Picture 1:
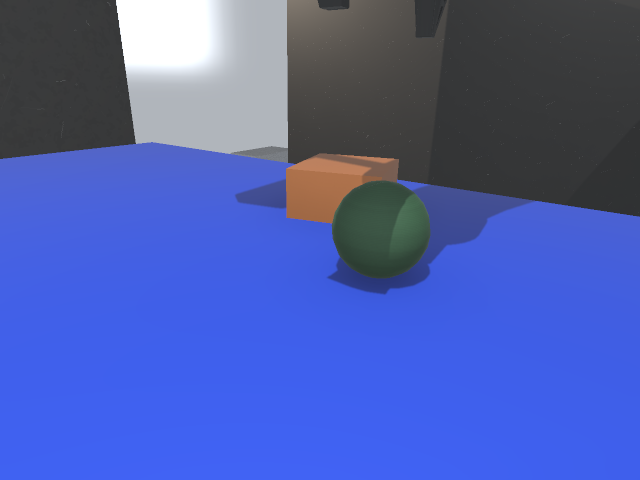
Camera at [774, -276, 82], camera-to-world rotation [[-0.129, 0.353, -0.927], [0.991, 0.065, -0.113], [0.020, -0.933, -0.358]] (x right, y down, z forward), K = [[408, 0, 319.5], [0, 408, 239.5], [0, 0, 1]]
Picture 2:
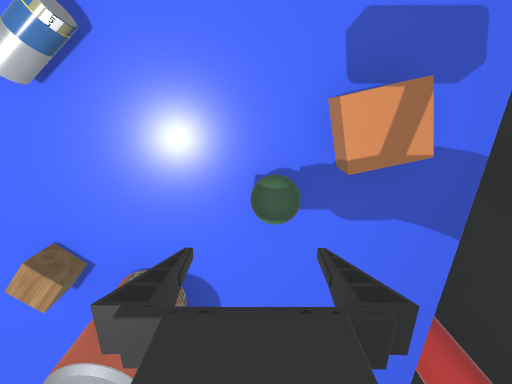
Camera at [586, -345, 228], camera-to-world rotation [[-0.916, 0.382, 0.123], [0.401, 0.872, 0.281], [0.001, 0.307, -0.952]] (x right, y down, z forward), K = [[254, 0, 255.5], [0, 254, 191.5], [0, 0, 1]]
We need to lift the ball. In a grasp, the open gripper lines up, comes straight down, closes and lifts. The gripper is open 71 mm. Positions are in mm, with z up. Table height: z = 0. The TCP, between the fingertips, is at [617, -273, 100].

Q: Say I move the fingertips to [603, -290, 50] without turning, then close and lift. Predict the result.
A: The fingers miss it, and close on air.

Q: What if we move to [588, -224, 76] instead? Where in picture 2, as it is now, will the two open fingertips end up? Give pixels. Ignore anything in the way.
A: [271, 276] and [372, 276]

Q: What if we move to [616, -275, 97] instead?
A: [196, 246] and [318, 247]

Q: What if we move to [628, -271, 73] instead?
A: [190, 239] and [293, 239]

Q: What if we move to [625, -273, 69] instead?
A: [193, 232] and [296, 232]
